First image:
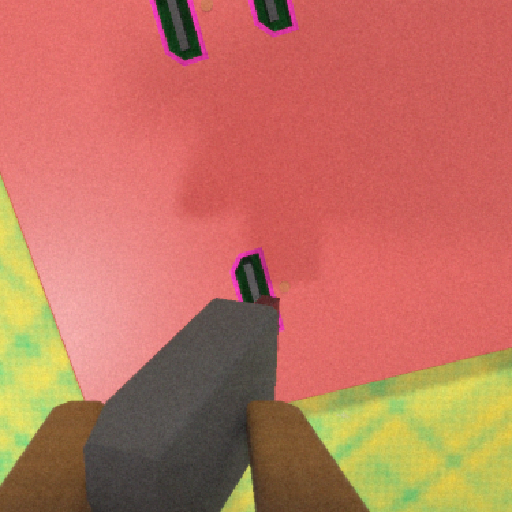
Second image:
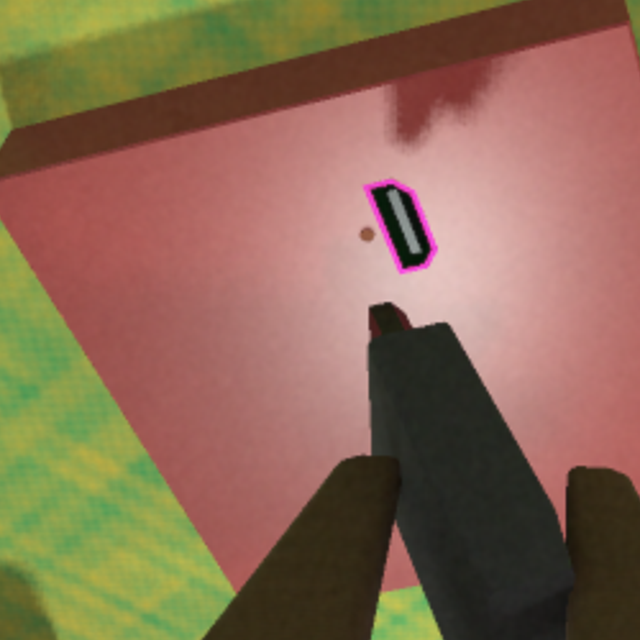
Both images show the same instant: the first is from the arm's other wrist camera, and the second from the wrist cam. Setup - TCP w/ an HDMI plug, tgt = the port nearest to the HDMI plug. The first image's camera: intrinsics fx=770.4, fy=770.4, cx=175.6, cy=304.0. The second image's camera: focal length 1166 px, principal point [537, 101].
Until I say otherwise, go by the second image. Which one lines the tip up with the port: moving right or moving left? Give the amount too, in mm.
0.4 mm right
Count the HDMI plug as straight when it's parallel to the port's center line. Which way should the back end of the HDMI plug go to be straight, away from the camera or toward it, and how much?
Away from the camera, 8 degrees.
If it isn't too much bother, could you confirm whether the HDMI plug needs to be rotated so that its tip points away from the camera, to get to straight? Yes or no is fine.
No
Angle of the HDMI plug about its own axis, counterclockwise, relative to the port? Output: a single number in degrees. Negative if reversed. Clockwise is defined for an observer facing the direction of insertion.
-17
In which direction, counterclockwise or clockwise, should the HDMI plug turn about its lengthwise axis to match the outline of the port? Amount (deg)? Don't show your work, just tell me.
17° counterclockwise
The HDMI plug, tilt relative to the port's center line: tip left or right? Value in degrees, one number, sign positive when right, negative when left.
-20
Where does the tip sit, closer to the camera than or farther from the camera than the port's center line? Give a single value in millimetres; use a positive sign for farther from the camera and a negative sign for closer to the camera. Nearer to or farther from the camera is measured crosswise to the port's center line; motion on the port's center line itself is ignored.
+0.6
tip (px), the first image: [264, 337]
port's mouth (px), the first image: [255, 294]
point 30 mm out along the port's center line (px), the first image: [262, 356]
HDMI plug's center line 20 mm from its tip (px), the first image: [214, 400]
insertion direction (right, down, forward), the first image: [0.07, -0.31, 0.95]
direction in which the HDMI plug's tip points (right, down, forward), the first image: [0.41, -0.36, 0.84]
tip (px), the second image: [387, 348]
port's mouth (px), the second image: [404, 225]
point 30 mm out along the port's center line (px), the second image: [387, 381]
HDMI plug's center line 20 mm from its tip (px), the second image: [440, 457]
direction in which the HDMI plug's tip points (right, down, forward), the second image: [-0.39, -0.41, 0.83]
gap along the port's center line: 23.9 mm
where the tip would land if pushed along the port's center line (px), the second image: [400, 228]
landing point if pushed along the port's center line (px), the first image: [258, 291]
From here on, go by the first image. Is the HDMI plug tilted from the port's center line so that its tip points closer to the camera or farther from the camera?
closer
